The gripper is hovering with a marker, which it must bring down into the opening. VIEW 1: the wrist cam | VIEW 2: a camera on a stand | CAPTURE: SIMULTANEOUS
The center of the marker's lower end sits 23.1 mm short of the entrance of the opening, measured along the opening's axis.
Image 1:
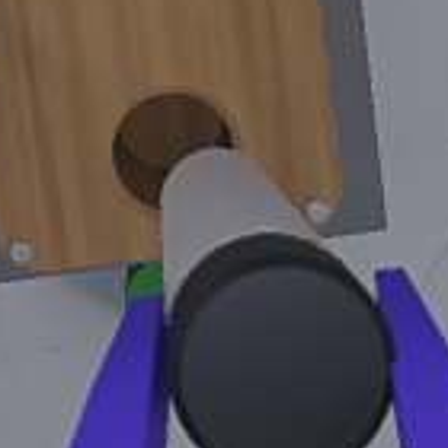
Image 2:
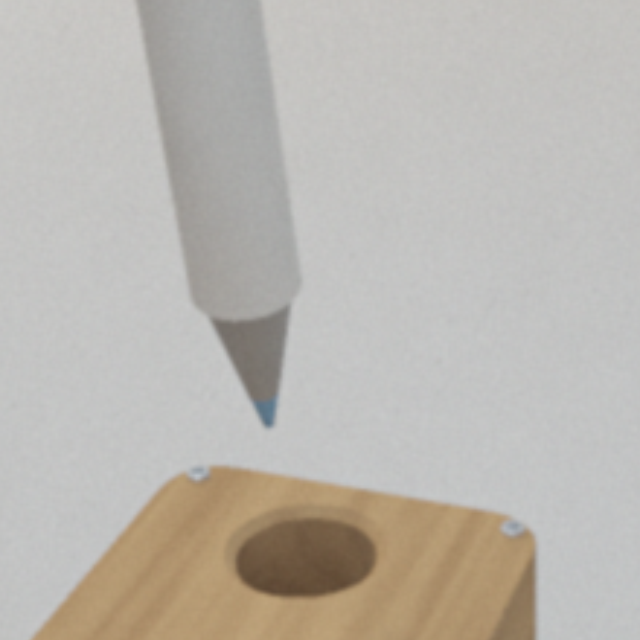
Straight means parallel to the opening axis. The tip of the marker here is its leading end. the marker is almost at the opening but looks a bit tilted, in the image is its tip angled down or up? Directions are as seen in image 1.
its tip is angled down.
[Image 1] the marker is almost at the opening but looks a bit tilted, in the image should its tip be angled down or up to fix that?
its tip should be angled up.
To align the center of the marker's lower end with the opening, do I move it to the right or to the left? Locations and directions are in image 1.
left
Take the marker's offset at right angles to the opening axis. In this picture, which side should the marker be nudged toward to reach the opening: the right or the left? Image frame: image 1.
It should be nudged toward the left.
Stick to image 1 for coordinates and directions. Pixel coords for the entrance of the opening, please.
(173, 154)
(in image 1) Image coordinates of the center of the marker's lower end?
(209, 185)
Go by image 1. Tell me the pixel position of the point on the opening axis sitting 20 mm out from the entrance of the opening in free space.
(175, 179)
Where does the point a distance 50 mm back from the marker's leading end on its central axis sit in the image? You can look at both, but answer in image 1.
(222, 219)
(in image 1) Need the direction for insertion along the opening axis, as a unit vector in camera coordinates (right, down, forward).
[-0.06, -0.11, 0.99]
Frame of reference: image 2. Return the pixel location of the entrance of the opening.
(305, 549)
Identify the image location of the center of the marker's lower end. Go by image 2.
(269, 425)
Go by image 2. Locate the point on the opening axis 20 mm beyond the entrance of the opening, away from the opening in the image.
(300, 450)
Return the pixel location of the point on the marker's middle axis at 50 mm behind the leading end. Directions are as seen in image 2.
(228, 177)
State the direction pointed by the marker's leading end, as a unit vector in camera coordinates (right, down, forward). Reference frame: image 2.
[0.07, 0.84, 0.54]
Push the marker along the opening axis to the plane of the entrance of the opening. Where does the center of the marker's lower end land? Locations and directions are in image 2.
(275, 539)
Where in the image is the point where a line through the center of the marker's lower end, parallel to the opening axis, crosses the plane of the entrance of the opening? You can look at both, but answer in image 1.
(204, 156)
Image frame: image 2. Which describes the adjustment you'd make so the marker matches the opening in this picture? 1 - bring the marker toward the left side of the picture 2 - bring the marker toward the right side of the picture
2
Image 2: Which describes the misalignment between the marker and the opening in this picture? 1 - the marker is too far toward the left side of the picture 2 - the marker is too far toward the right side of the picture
1
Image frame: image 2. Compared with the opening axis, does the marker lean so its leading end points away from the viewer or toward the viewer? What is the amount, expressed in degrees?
away, 8°
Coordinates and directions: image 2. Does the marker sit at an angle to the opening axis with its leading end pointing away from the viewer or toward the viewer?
away
